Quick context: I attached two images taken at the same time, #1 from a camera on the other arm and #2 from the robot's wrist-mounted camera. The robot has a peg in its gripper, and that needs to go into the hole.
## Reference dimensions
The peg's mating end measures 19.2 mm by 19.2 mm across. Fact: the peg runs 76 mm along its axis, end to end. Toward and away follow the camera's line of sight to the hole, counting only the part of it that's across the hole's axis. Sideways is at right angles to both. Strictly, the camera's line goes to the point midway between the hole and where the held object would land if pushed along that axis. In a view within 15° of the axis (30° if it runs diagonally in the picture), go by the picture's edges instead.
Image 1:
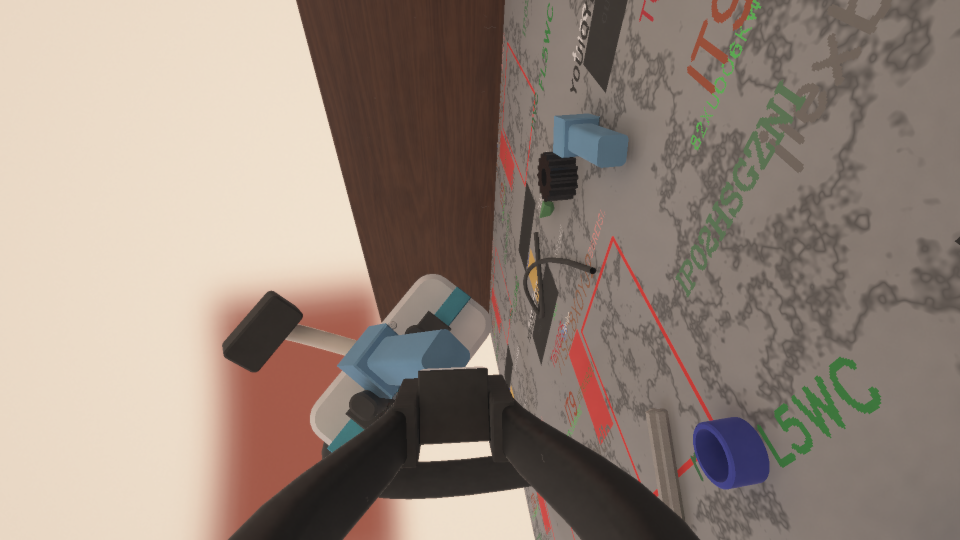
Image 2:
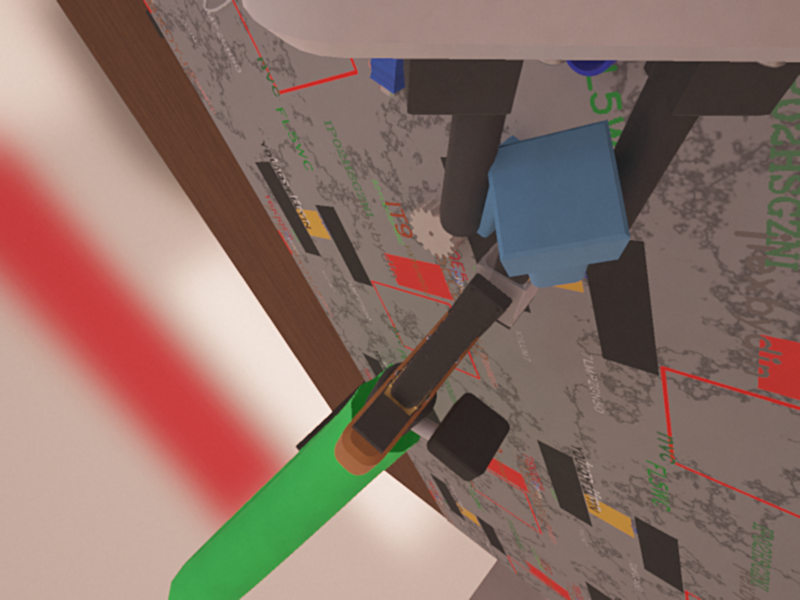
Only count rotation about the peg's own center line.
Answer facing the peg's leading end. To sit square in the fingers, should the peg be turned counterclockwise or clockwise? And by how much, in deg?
Counterclockwise, 5 degrees
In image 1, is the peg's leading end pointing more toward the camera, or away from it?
Toward
